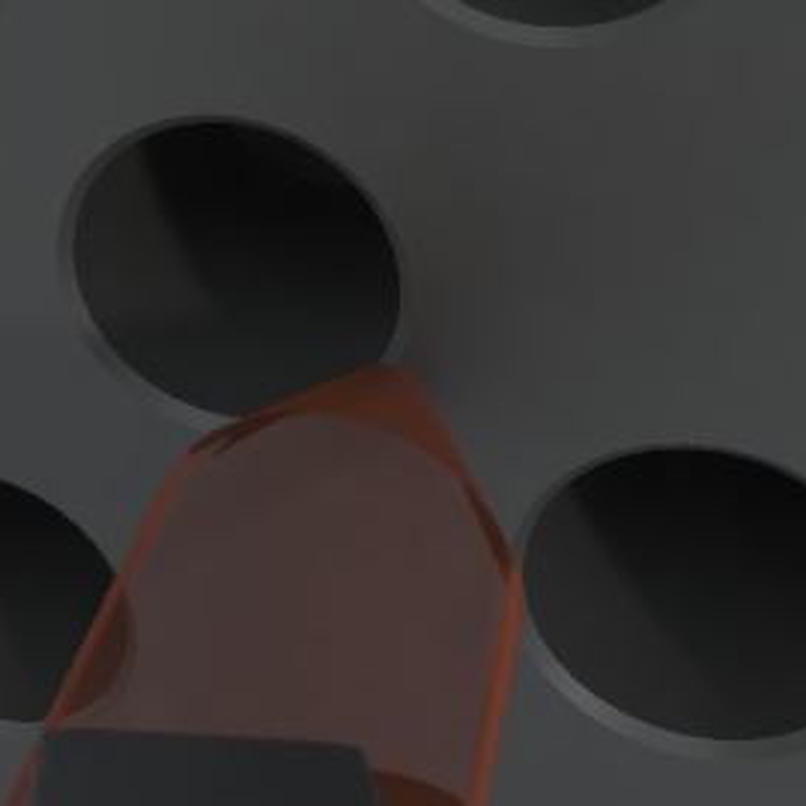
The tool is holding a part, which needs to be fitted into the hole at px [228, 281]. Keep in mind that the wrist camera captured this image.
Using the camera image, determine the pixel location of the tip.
(387, 399)
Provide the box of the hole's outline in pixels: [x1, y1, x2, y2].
[70, 128, 397, 426]
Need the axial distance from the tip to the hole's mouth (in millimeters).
0.2
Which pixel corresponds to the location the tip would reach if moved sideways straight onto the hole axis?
(228, 282)
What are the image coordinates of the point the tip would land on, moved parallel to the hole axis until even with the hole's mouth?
(387, 398)
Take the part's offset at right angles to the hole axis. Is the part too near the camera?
No
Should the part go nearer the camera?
Yes
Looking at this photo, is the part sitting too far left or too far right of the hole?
It's sitting too far right.
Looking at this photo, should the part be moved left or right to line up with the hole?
It should be moved left.
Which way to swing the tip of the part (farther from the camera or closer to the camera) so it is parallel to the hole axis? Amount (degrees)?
0 degrees
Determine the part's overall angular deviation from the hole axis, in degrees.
0
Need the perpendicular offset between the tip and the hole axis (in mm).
16.2
